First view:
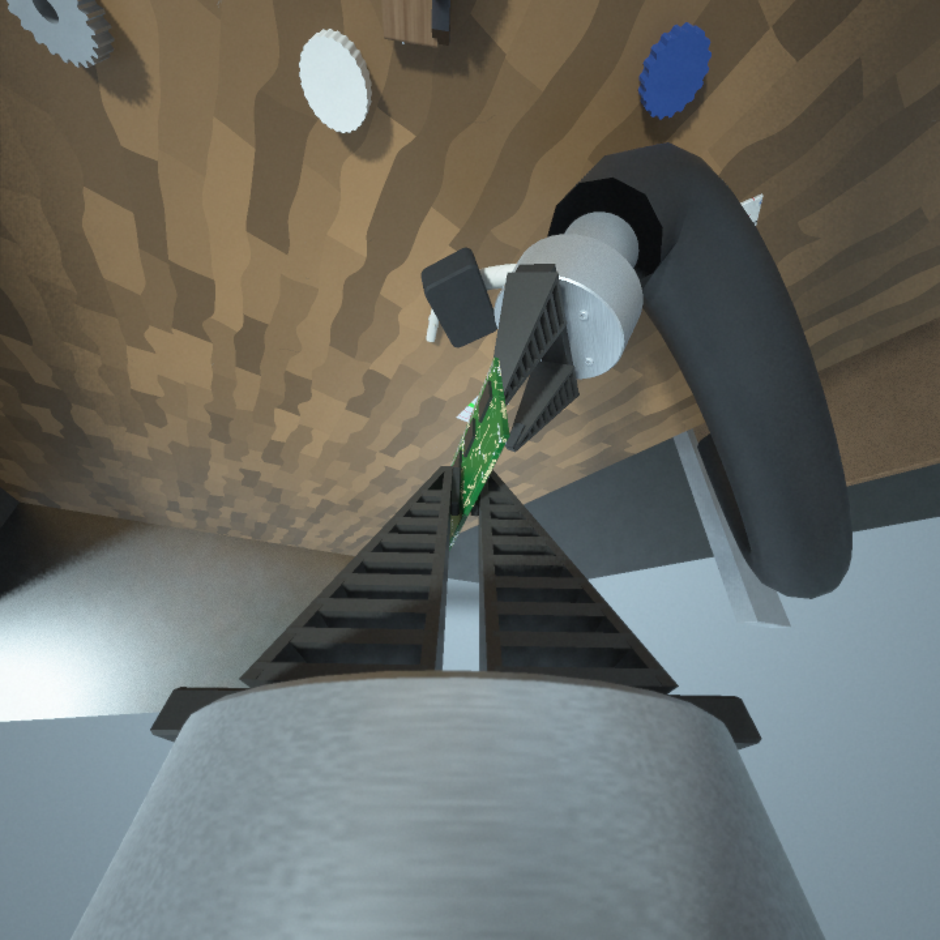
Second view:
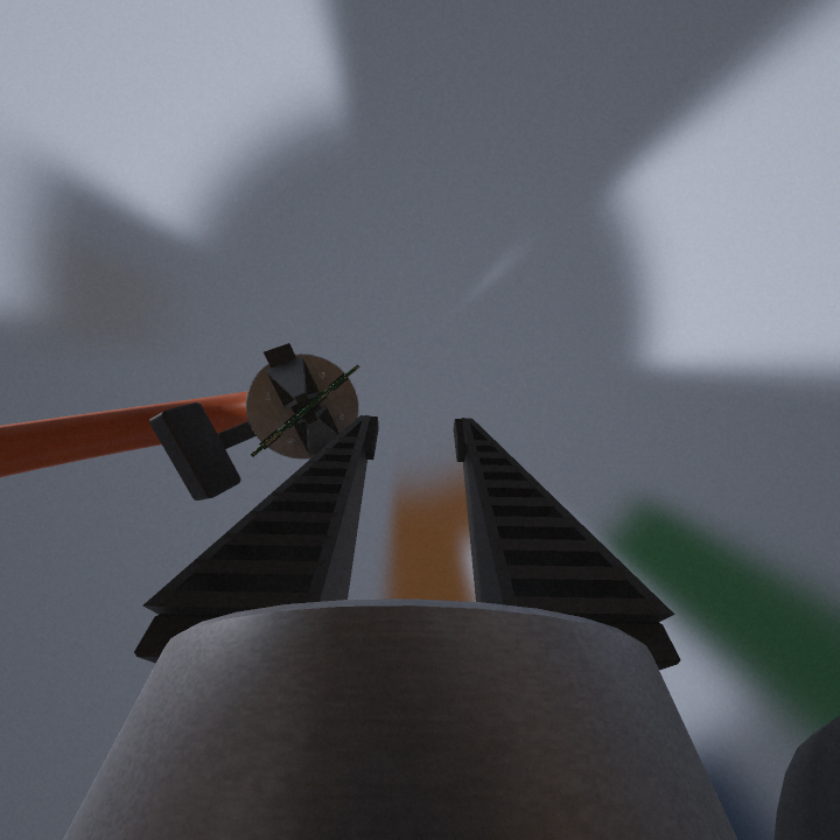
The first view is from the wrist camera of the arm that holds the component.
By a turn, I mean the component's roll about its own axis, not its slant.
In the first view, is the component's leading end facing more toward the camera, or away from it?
Away
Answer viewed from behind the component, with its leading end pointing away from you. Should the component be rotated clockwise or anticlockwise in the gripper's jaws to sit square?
Anticlockwise
